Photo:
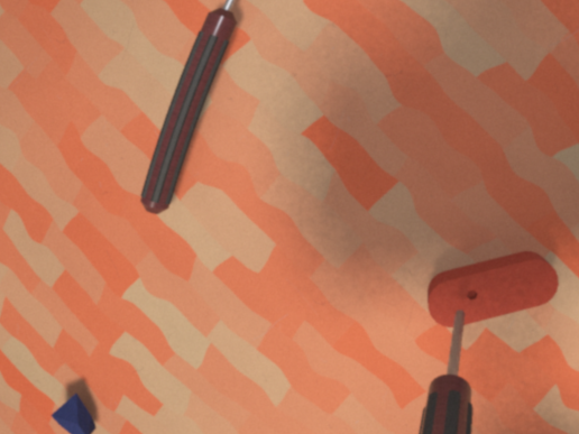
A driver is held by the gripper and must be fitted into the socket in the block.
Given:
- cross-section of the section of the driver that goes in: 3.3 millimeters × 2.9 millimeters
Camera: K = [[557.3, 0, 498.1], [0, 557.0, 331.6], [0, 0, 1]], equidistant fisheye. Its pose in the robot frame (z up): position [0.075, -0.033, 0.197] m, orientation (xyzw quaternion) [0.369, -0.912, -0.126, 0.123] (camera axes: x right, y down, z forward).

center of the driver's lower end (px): x=460, y=313
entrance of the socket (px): x=472, y=294
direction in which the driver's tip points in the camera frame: [0.01, -0.53, 0.85]
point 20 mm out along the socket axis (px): x=477, y=311
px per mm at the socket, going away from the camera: 2.8
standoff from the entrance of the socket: 8.0 mm
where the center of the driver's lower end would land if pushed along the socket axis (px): x=458, y=306
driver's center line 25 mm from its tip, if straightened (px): x=466, y=338

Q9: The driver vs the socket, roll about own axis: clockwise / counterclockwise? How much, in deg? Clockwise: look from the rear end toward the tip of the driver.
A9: Can't tell exactly from this view: somewhere between 28 degrees clockwise and 1 degree counterclockwise. I'd look again from closer, or from another side.

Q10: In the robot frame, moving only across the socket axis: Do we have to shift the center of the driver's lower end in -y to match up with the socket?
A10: yes

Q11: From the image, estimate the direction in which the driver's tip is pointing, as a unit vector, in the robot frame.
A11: [0.07, -0.26, -0.96]

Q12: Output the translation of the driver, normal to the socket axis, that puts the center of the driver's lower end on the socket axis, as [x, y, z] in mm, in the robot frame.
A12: [-0.5, -6.1, 0.0]

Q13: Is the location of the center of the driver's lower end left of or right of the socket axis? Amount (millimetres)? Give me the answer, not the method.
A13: 5.5 mm left

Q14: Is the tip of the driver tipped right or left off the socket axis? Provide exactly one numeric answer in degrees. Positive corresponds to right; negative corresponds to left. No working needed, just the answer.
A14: 11

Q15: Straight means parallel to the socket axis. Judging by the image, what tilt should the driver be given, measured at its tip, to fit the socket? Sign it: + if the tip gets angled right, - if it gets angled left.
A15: -11°

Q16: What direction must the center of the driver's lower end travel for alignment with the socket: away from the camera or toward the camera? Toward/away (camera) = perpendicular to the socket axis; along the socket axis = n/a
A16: toward

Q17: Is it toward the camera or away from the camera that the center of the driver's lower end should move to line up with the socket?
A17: toward

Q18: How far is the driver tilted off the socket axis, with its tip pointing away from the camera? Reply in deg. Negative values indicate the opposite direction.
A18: -11

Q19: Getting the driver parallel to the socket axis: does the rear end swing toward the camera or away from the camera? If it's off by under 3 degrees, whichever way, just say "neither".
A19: toward
